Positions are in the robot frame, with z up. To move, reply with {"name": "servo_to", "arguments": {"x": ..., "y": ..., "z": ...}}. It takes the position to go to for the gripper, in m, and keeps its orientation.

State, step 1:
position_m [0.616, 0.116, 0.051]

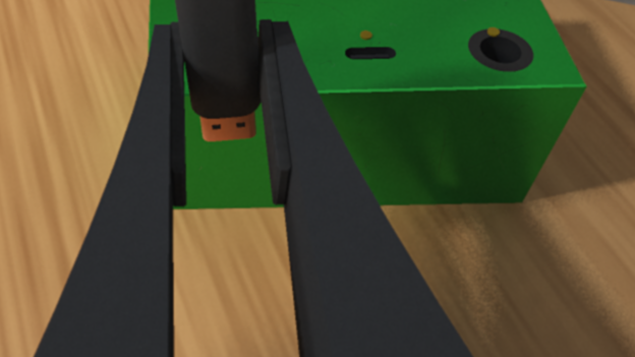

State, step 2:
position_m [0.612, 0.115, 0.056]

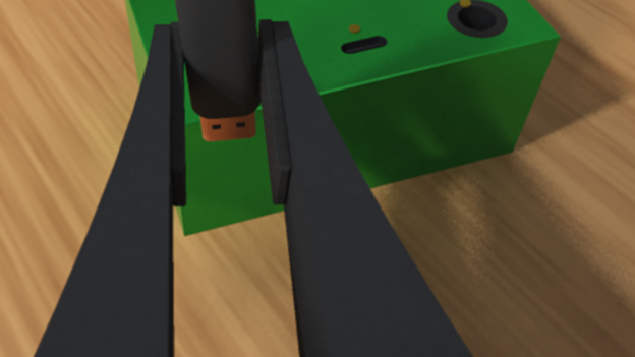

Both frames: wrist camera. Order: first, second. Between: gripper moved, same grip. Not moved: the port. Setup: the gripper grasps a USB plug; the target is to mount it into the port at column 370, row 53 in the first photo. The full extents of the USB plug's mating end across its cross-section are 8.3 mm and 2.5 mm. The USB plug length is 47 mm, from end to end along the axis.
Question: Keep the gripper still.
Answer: {"name": "servo_to", "arguments": {"x": 0.612, "y": 0.115, "z": 0.056}}
